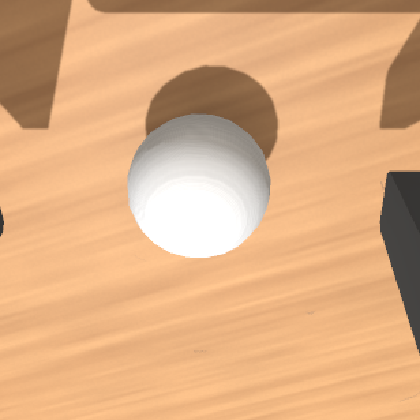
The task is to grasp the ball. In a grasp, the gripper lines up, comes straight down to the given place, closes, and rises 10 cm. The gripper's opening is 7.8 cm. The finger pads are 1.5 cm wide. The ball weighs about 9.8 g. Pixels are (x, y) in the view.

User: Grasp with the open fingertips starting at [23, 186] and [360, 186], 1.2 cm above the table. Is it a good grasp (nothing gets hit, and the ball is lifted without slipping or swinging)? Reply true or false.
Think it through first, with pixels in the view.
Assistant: Way in: clear.
The fingers overlap it by 2.0 cm from their tips.
Width at the pads: 3.0 cm
Once gripped, the pads press on it head-on.
Weight: about 9.8 g
Center of mass: [199, 184], 0.3 cm horizontally from the middle of where it's gripped
The pads can hold that.
Answer: true
